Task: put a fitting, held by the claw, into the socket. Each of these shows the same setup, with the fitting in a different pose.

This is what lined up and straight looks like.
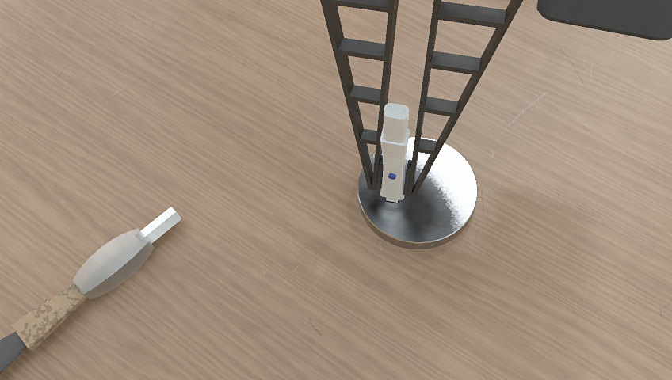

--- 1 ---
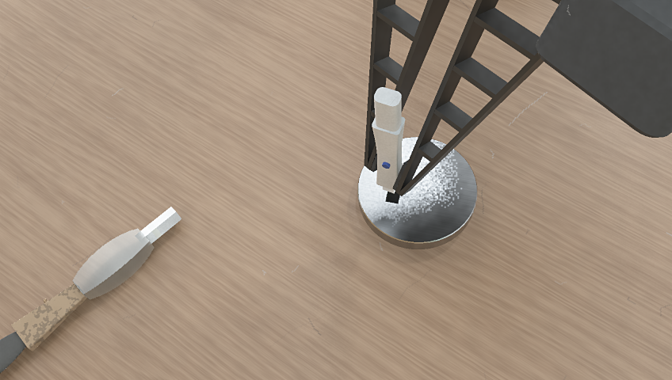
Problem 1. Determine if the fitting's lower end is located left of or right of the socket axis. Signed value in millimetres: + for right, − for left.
-1
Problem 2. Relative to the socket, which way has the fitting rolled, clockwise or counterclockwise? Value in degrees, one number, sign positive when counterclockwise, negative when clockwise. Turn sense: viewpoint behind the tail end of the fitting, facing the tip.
-10
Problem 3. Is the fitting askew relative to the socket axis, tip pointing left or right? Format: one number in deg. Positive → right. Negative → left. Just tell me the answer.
2
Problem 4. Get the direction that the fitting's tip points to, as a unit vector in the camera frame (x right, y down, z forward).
[0.08, 0.43, 0.90]

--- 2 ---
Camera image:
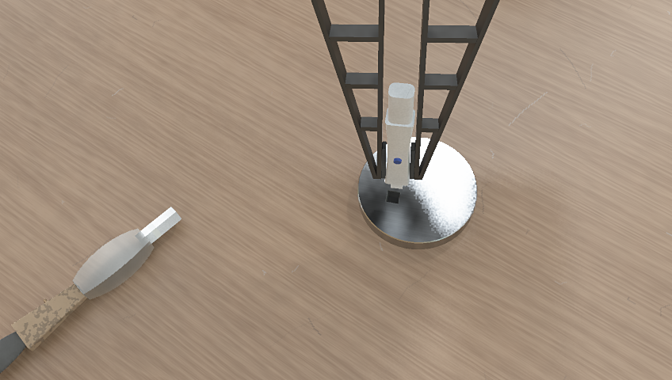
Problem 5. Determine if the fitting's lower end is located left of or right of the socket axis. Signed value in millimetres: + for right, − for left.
2
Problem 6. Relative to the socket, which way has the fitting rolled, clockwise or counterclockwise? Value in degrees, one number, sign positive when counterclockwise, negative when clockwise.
4
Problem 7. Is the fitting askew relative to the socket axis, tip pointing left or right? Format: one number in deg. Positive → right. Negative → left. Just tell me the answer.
0
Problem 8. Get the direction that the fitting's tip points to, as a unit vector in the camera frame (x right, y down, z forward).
[0.06, 0.45, 0.89]
